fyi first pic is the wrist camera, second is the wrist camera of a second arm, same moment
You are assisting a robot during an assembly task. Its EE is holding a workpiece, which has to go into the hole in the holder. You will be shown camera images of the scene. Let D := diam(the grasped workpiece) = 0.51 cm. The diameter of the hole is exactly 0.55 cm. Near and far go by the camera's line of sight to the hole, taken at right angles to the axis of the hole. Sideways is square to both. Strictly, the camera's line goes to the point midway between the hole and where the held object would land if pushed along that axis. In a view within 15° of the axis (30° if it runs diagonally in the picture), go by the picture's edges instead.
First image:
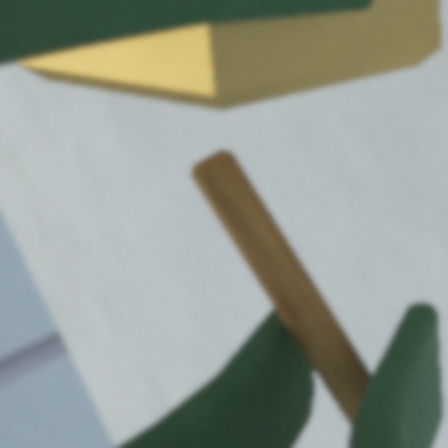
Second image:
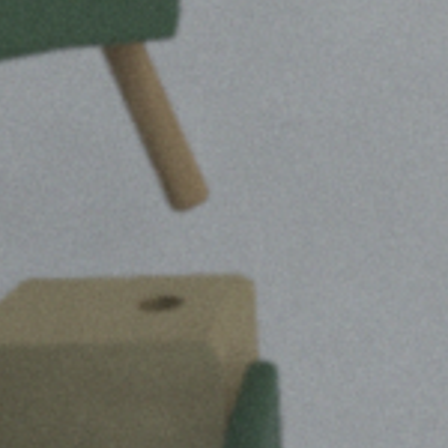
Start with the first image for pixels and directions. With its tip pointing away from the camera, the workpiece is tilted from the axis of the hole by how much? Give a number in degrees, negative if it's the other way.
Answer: 13

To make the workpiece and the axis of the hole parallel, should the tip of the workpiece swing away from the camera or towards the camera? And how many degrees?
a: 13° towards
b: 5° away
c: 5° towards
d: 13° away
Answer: a

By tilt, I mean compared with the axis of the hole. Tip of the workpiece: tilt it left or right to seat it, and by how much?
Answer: Right by 24°

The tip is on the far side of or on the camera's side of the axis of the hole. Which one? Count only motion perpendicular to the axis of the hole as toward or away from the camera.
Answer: far side

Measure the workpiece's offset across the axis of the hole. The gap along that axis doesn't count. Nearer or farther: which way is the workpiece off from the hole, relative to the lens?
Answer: Farther

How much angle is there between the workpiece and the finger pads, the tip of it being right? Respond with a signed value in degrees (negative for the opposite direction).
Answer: -27
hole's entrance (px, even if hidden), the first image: x=202, y=67
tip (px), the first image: x=207, y=156
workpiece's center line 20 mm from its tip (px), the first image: x=300, y=304
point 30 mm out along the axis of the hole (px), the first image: x=229, y=331
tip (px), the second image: x=193, y=207
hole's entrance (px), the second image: x=160, y=303
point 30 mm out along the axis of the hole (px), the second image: x=143, y=46
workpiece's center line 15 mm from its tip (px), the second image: x=142, y=92
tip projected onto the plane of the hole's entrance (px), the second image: x=198, y=296
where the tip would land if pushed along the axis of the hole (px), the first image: x=197, y=61
